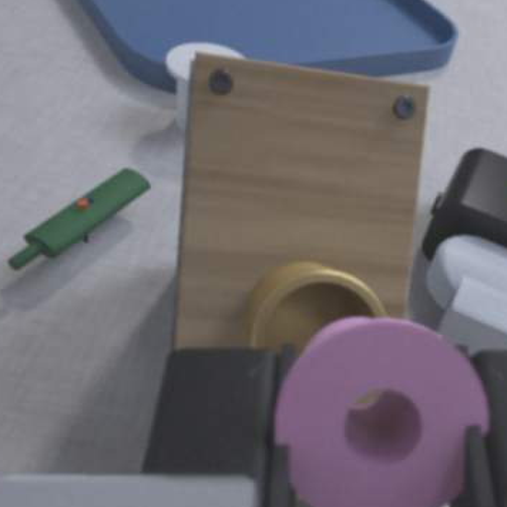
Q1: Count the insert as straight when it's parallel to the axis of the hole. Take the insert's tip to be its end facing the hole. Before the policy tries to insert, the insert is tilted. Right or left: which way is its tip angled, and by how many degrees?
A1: Right, 6.0 degrees
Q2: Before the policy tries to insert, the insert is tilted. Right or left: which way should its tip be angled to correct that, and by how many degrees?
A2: Left, 6.0 degrees
